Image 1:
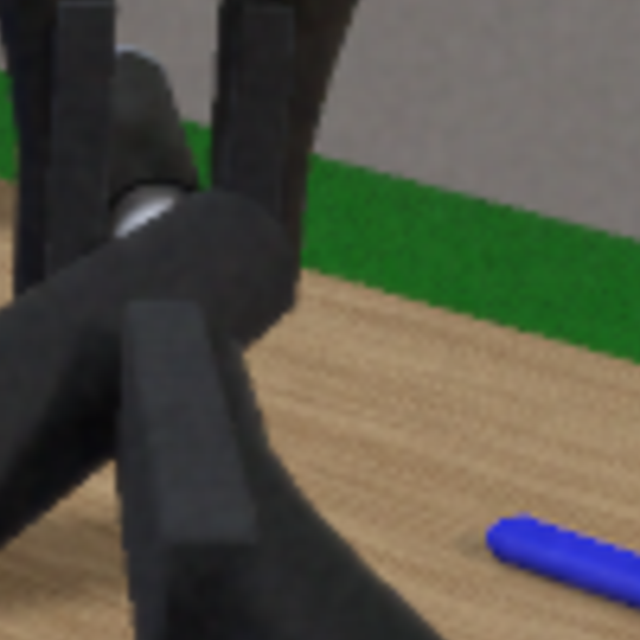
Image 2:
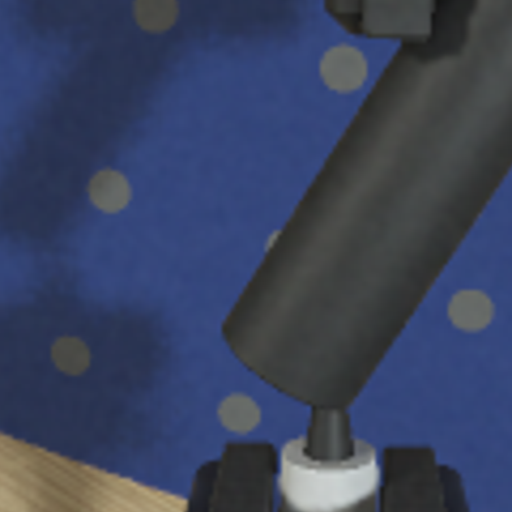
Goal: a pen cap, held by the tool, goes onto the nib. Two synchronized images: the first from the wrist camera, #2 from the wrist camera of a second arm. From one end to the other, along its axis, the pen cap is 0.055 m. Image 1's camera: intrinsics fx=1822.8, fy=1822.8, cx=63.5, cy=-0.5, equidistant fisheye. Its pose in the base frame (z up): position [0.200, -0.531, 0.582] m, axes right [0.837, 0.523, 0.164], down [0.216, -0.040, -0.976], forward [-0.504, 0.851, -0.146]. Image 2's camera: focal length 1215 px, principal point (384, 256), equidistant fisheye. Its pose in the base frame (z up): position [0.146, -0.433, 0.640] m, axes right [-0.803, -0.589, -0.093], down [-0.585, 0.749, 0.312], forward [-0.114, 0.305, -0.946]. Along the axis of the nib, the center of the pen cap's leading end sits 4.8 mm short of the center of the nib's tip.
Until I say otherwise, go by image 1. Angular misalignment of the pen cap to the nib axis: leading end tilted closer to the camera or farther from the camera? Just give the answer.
farther
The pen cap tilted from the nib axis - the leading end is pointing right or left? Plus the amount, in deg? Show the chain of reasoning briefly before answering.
Leading end at (224, 265)
30 mm back along its center line: (65, 377)
If it were straight, that would be at (270, 410)
The difference has a component of 190.0 px left
At about 13.21 px/mm, that's 190.0 / 13.21 = 14.4 mm
Its back end leans asin(14.4 / 30) = 29° that way, so its leading end points right
Answer: right, 29°
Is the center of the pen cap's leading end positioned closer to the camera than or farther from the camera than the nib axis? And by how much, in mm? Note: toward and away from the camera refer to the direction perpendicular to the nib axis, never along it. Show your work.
Image 1: leading end at (224, 265), nib at (170, 287)
Image 2: leading end at (285, 365), nib at (330, 398)
Let g be the gap along the axis, d the offset away from image 1's camera, and s the offset to the right in image 1
s ≈ 5.3 mm
In image 1 it looks -0.8 mm out along the axis: 0.39 g + 0.92 d - 0.04 s = -0.8
In image 2 it looks 3.0 mm out along the axis: 0.93 g + 0.34 d - 0.11 s = 3.0
Solving: g = 4.8 mm, d = -2.7 mm
Answer: closer, 2.7 mm
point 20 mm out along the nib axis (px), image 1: (191, 377)
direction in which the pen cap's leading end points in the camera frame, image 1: [0.48, -0.16, 0.86]
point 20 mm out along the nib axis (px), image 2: (335, 199)
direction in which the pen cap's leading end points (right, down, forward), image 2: [-0.54, 0.82, 0.21]
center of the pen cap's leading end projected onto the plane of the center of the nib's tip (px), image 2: (285, 412)
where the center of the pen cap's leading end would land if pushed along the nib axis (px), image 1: (218, 246)
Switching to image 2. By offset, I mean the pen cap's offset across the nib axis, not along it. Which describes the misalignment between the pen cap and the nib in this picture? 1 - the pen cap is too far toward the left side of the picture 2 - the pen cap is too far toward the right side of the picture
1
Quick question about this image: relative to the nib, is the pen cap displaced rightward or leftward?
It's displaced leftward.
